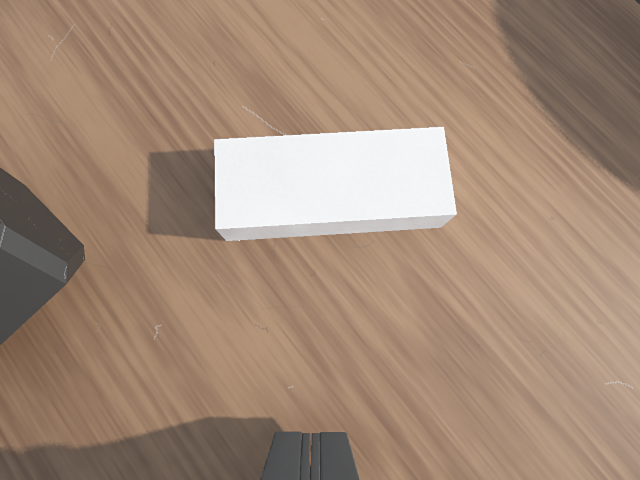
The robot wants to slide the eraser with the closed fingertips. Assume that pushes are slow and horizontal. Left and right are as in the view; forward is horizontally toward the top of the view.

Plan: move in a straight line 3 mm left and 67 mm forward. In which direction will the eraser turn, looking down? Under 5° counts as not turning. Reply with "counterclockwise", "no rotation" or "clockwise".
clockwise
